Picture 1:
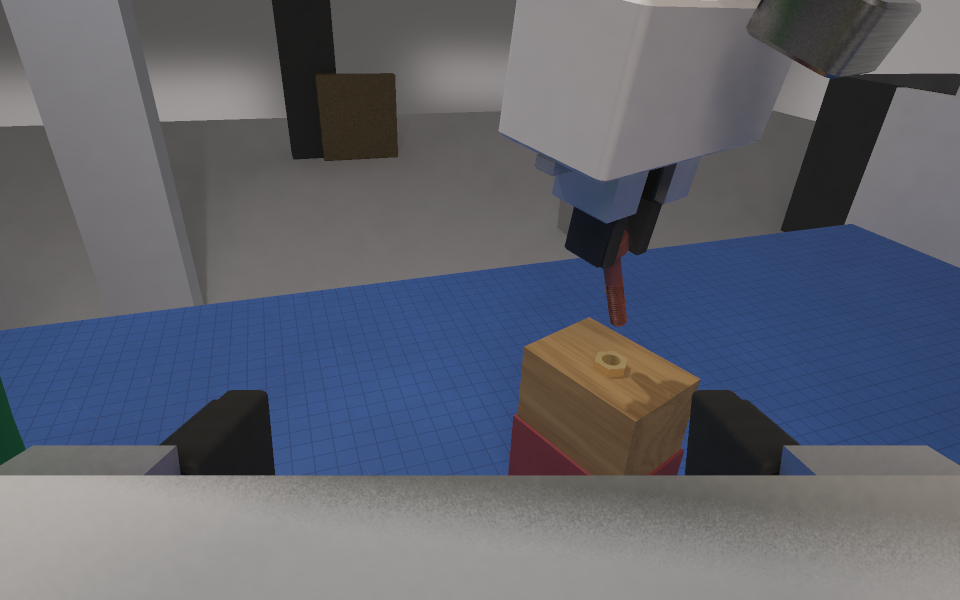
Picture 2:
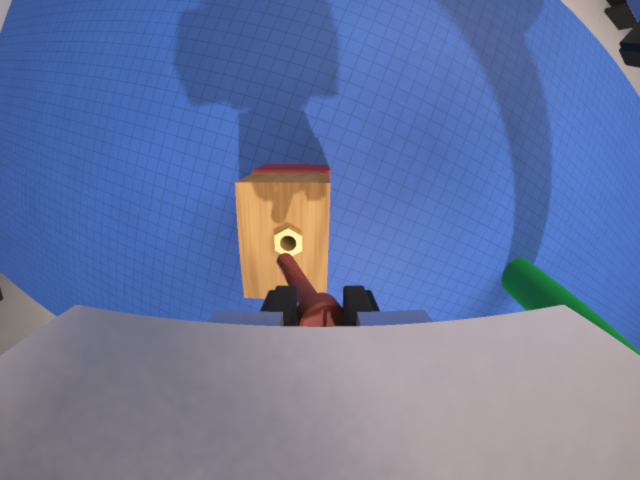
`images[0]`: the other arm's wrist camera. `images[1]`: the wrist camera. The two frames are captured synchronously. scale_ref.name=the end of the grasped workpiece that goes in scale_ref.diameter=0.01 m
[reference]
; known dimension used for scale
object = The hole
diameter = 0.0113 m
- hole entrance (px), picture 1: (611, 359)

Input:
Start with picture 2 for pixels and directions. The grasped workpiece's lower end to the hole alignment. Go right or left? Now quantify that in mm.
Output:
left, 1 mm
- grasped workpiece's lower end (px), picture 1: (618, 320)
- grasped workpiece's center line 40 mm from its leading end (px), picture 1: (612, 268)
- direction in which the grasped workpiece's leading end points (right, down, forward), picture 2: [-0.35, -0.33, 0.87]
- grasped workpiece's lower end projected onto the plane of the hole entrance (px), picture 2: (289, 242)
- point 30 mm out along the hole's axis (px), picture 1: (619, 317)
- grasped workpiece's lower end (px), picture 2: (284, 260)
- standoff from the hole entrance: 28 mm
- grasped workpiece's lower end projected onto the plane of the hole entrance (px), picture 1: (610, 360)
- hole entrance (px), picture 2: (288, 243)
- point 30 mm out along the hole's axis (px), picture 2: (282, 262)

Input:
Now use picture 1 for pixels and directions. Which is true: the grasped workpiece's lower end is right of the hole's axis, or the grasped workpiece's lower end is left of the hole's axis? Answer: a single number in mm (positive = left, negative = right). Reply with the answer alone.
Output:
0

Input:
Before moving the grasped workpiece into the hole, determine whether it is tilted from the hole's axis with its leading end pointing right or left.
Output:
right

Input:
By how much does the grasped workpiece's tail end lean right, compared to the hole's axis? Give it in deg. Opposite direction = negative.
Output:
-11
